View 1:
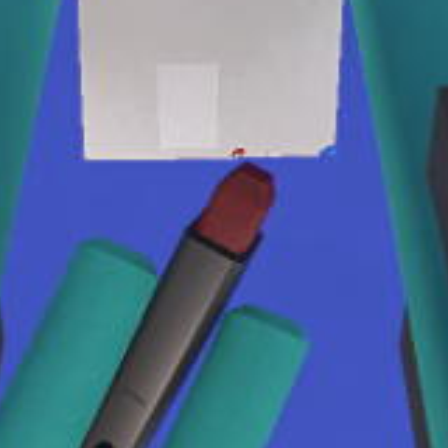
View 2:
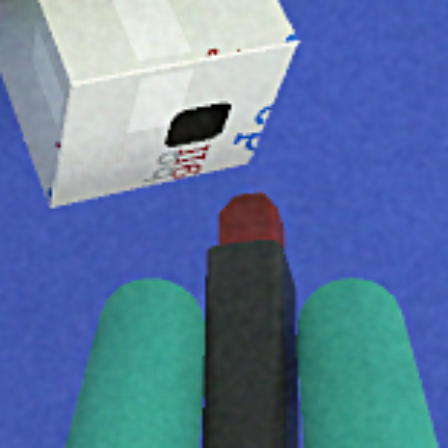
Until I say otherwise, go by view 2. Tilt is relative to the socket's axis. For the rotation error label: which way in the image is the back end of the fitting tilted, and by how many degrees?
Left, 19°
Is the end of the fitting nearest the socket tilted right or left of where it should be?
right
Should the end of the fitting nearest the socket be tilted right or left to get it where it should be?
left
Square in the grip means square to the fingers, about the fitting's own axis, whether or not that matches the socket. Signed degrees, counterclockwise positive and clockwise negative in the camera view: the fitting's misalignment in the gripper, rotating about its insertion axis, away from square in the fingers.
11°
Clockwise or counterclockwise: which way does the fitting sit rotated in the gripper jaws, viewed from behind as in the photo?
Counterclockwise
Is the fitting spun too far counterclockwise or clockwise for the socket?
Counterclockwise
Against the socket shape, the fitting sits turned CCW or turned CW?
CCW
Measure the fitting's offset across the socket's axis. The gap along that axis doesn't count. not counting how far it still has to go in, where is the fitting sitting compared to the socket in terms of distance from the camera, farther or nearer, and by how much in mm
farther, 2.2 mm
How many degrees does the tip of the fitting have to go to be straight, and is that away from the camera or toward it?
14°, toward the camera
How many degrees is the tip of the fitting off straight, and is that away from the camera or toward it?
14°, away from the camera
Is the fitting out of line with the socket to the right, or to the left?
right
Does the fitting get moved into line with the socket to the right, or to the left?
left
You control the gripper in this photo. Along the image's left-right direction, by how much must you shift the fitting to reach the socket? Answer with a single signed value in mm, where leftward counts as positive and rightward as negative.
+1.6 mm
